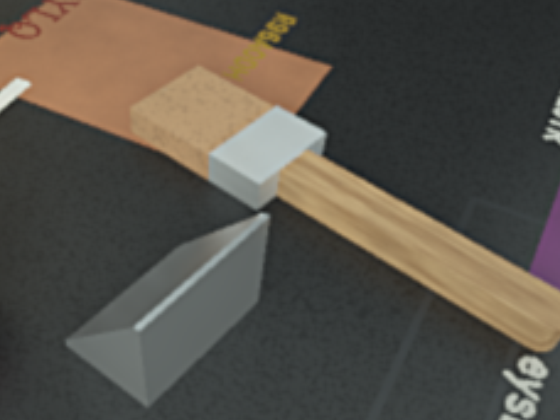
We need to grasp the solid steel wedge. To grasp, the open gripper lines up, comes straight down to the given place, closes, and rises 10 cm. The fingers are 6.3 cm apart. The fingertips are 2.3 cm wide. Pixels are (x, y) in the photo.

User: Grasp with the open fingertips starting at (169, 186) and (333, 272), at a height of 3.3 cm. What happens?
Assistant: It swings in the fingers, since they grip too far from its center of mass.
